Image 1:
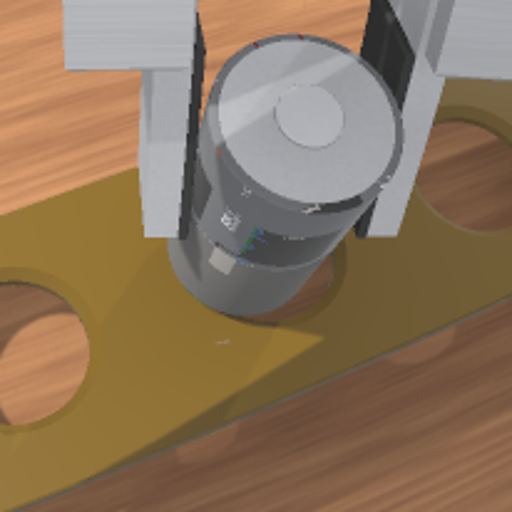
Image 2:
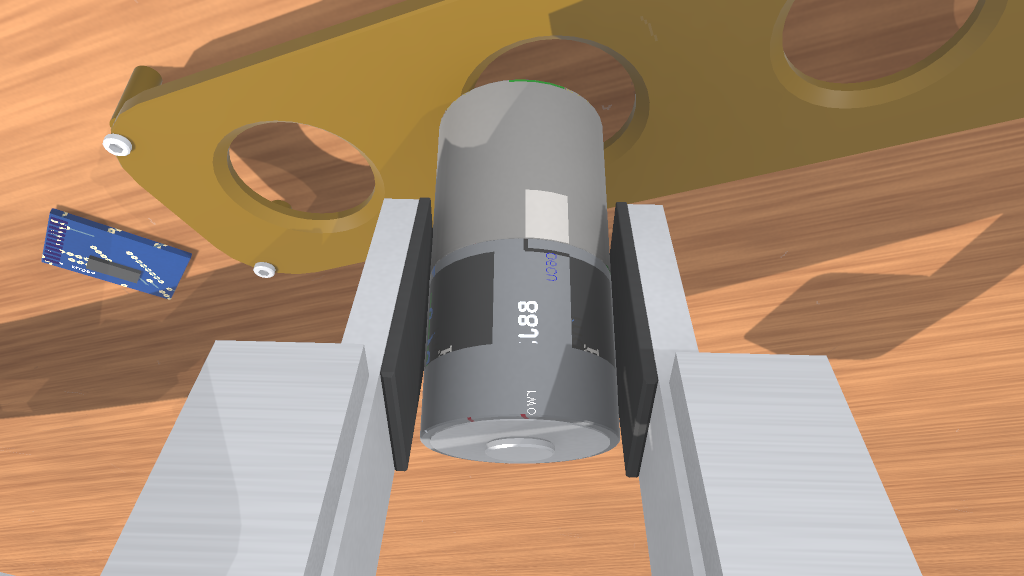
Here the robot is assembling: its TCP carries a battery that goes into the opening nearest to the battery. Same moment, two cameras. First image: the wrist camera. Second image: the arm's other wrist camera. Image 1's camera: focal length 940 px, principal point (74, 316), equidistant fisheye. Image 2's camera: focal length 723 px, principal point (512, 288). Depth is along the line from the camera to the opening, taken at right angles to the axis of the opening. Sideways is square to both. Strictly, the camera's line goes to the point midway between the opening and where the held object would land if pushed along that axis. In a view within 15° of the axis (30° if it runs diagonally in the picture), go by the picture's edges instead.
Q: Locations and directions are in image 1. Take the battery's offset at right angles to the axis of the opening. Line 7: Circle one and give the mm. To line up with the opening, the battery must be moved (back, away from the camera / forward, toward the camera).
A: Back, away from the camera, 2.8 mm
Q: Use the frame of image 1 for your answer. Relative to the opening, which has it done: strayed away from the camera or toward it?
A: toward
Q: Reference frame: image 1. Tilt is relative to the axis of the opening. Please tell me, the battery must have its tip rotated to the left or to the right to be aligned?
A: To the right.
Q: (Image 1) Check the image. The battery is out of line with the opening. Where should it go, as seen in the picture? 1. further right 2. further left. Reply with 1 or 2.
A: 1
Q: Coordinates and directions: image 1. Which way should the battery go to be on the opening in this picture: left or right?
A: right
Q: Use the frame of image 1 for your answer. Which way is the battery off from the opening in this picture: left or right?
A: left
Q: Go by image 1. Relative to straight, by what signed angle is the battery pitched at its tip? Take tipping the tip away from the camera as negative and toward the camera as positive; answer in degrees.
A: -6°
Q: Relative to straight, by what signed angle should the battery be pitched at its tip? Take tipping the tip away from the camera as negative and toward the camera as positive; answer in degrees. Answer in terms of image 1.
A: +6°
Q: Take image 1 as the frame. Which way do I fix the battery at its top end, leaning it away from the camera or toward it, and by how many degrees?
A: Away from the camera, 6°
